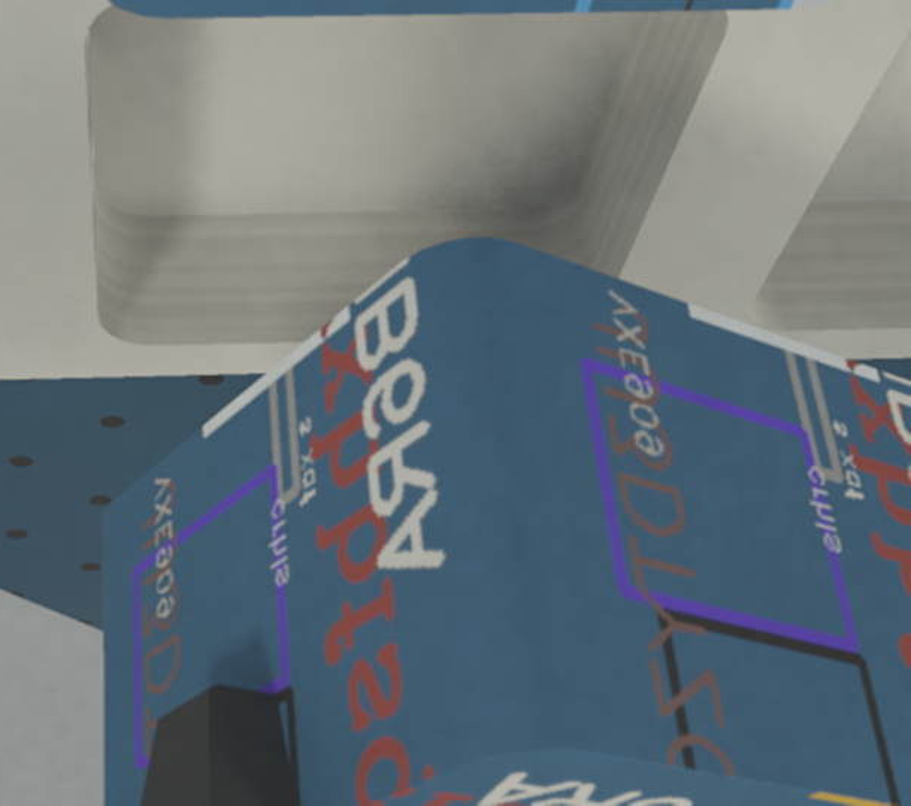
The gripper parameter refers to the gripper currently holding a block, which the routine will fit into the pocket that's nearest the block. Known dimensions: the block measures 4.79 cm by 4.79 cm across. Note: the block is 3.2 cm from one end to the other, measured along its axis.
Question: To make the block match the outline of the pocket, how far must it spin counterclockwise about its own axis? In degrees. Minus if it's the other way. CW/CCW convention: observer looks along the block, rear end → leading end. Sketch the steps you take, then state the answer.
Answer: Across its leading end, its midline runs from x=237, y=396 to x=727, y=529
Matched to the pocket, that would run from x=190, y=473 to x=812, y=464
So it's rolled about 29° clockwise
So: 29
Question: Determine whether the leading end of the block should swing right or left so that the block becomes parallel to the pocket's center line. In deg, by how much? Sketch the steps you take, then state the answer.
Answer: Leading end at x=503, y=468
20 mm back along its center line: x=538, y=721
If it were straight, that would be at x=541, y=720
The difference has a component of 3.6 px left
At about 14.42 px/mm, that's 3.6 / 14.42 = 0.2 mm
Its rear end leans asin(0.2 / 20) = 1° that way, so its leading end points right
So: Left, 1°
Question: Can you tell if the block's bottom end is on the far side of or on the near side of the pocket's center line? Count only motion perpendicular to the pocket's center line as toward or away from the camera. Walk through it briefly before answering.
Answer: Leading end at x=503, y=468, pocket at x=377, y=191
Gap along the axis ≈ 28.1 mm
Pushed straight in, it lands at x=459, y=174
Its miss has a component of 4.7 px to the near side
Scale that way ≈ 6.99 px/mm
Offset = 4.7 / 6.99 = 0.7 mm
So: Near side
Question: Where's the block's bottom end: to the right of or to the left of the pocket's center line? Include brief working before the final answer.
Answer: Leading end at x=503, y=468, pocket at x=377, y=191
Gap along the axis ≈ 28.1 mm
Pushed straight in, it lands at x=459, y=174
Its miss has a component of 83.3 px right
Scale that way ≈ 11.87 px/mm
Offset = 83.3 / 11.87 = 7.0 mm
So: Right
